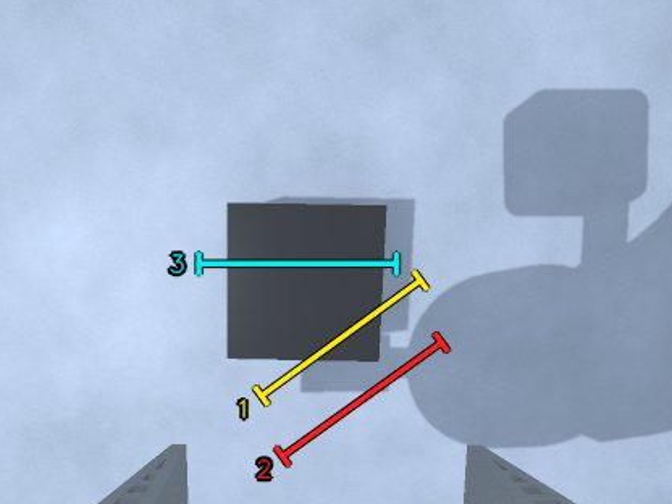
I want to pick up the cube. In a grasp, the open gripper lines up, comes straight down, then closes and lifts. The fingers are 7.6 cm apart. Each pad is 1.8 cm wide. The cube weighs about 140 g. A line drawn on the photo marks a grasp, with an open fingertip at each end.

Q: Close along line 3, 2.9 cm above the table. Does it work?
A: Yes.
